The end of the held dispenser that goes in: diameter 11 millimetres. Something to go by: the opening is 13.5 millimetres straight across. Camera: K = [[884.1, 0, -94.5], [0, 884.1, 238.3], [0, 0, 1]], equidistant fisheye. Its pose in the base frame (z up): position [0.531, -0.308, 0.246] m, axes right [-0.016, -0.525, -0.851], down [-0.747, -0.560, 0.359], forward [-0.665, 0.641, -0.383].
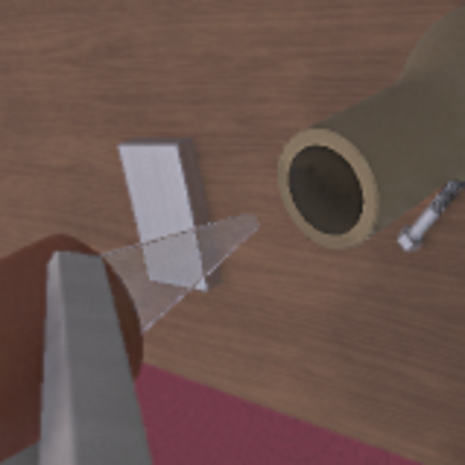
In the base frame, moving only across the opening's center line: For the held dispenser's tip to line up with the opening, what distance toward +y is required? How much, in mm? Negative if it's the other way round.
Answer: +2.6

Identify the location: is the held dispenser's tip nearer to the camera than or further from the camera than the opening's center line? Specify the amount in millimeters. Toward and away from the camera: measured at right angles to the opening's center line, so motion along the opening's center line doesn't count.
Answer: Nearer, 6.7 mm

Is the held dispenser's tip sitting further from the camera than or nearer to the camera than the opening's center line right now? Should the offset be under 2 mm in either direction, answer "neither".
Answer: Nearer

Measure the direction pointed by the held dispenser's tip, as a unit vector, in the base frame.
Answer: [0.00, 0.01, -1.00]

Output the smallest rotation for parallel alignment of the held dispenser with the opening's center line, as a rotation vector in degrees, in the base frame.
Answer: [0, 0, 0]

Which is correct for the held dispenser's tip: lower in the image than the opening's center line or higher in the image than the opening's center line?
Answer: Higher

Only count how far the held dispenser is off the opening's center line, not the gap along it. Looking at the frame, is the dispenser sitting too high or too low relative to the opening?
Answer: Too high
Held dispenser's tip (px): (251,221)
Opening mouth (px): (324,190)
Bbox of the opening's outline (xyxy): [288, 145, 363, 235]
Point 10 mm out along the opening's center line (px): (282,215)
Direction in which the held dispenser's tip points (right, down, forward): [0.85, -0.36, 0.39]
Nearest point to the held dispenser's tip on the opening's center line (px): (225,248)
